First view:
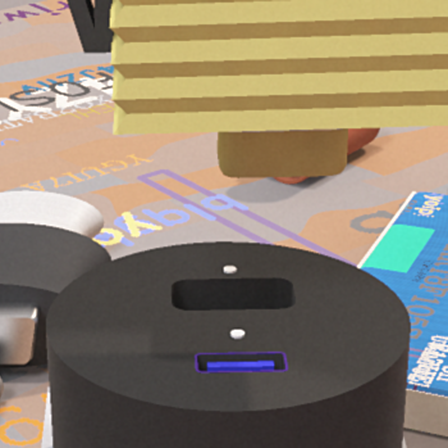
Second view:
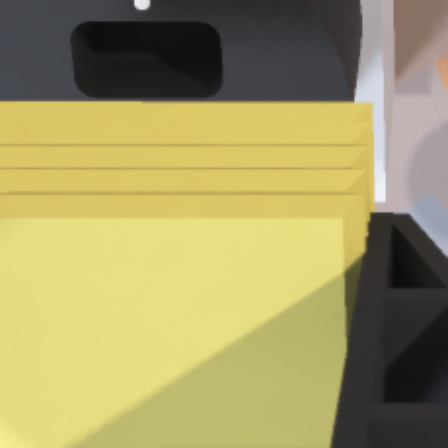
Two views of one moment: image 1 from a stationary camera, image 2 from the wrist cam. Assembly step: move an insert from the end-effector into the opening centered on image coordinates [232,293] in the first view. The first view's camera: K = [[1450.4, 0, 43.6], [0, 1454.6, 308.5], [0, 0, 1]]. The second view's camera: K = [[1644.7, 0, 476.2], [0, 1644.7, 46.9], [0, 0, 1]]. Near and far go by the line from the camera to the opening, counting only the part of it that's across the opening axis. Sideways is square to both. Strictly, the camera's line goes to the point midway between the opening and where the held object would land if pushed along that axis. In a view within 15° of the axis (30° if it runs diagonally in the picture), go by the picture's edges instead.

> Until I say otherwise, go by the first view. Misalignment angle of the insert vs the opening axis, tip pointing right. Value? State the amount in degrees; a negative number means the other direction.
0.0
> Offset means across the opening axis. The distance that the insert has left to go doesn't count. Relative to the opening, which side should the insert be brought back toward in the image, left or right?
Left
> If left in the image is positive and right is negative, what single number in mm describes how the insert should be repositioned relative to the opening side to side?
+7 mm
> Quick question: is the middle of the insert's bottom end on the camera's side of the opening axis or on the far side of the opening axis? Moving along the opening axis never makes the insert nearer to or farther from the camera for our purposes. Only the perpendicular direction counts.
camera's side
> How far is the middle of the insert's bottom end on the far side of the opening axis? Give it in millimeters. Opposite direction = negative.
-3
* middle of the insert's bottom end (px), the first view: x=280, y=164
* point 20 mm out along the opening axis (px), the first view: x=233, y=176
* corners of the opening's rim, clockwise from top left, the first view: x=170, y=279, x=291, y=277, x=297, y=308, x=171, y=311
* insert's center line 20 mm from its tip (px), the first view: x=284, y=33
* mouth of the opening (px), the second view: x=147, y=60
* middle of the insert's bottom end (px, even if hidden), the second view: x=173, y=172
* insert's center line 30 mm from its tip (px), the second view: x=128, y=316
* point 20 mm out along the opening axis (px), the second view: x=119, y=131
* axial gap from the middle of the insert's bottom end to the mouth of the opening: 23 mm
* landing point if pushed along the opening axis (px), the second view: x=201, y=86
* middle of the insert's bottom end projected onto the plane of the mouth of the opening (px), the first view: x=277, y=303
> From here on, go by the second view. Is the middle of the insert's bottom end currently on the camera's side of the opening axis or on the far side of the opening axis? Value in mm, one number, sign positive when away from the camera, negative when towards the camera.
+1
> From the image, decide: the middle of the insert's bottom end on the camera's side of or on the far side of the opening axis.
far side
